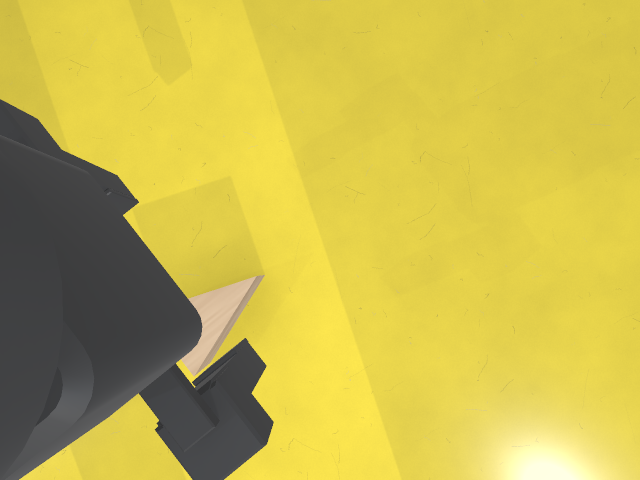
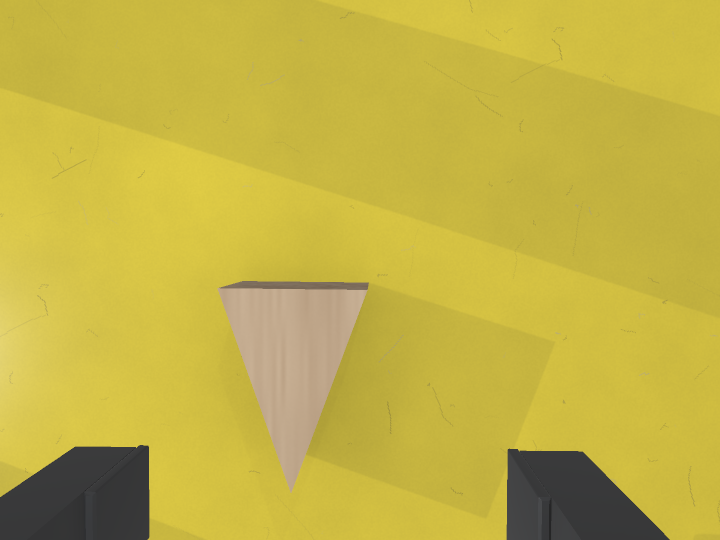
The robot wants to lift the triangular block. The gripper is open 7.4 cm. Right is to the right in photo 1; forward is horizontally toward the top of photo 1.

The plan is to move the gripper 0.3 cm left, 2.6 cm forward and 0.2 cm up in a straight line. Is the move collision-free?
Yes.
